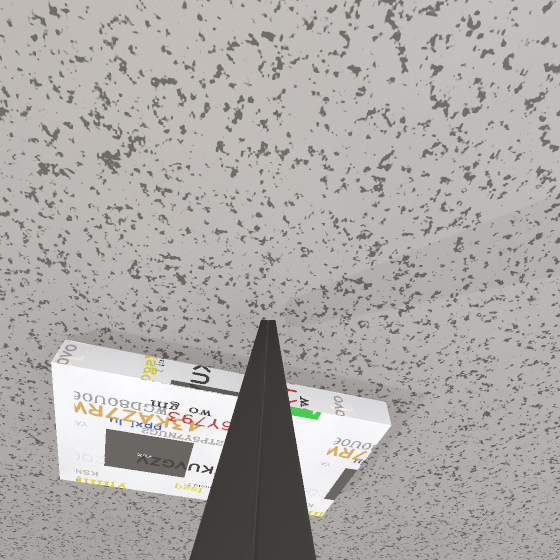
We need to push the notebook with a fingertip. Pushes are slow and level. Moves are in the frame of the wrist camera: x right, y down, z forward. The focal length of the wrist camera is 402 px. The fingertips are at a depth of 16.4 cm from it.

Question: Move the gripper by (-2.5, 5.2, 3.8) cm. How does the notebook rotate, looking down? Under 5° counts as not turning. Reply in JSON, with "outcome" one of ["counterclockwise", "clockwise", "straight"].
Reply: {"outcome": "straight"}
